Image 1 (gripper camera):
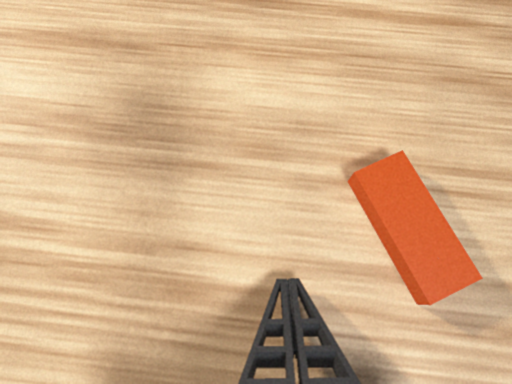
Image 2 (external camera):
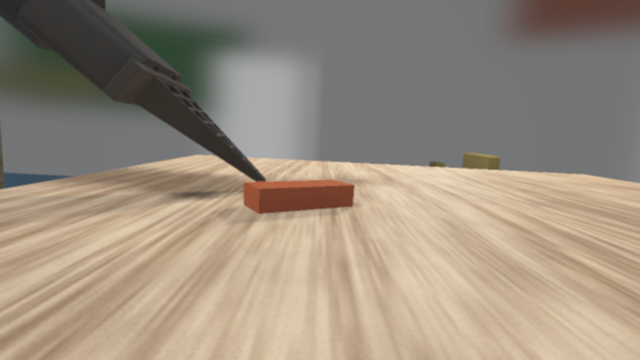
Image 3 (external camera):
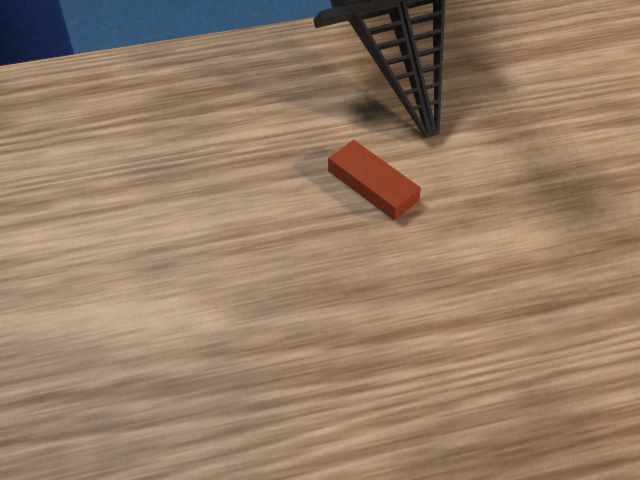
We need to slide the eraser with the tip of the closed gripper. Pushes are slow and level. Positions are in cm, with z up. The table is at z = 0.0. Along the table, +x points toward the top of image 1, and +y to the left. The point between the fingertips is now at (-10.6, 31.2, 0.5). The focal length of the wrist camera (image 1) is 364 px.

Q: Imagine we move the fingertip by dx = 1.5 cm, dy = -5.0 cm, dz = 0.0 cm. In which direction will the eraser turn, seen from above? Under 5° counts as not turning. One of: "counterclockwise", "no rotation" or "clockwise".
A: counterclockwise

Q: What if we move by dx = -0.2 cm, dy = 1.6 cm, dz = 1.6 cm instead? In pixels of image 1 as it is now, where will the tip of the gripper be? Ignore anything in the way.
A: (241, 286)
